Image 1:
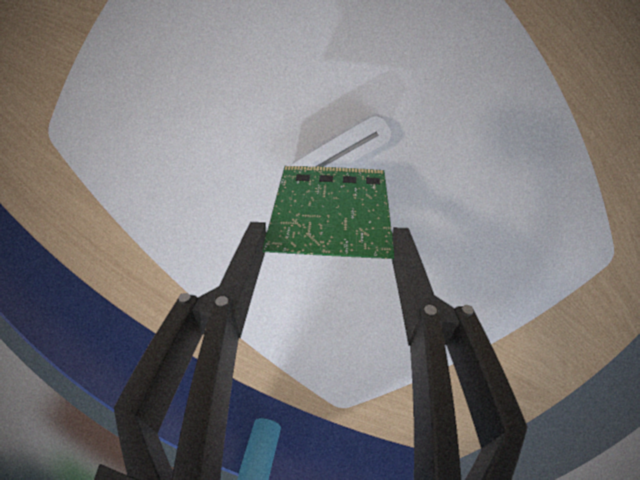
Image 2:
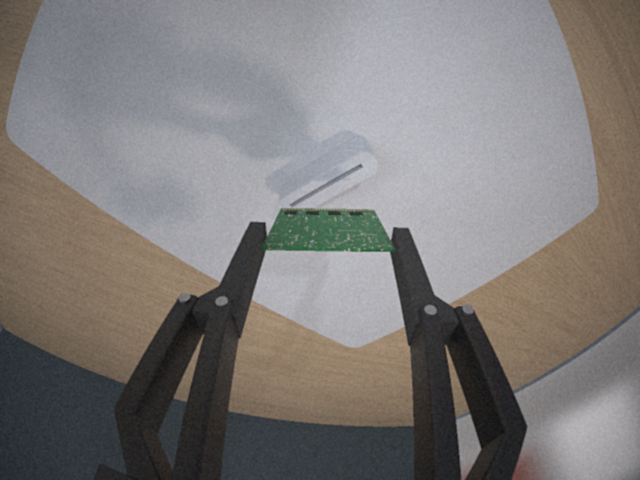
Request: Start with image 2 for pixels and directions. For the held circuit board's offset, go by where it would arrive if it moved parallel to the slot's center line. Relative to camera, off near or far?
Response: Near
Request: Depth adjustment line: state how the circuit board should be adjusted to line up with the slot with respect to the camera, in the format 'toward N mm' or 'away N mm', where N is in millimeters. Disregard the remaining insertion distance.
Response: away 1 mm
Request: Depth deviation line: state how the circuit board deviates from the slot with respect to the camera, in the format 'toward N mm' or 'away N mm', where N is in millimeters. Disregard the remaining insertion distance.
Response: toward 1 mm
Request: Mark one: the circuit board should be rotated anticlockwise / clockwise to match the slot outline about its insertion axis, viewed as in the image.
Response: anticlockwise
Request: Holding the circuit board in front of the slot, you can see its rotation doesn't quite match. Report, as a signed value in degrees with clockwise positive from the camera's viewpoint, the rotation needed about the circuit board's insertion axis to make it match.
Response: -34.5 degrees
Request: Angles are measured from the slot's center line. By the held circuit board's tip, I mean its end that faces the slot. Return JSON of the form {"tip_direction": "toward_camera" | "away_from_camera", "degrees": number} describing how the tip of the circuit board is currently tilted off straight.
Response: {"tip_direction": "away_from_camera", "degrees": 21.8}
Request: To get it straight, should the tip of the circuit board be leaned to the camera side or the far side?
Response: Lean it 21.8° to the camera side.
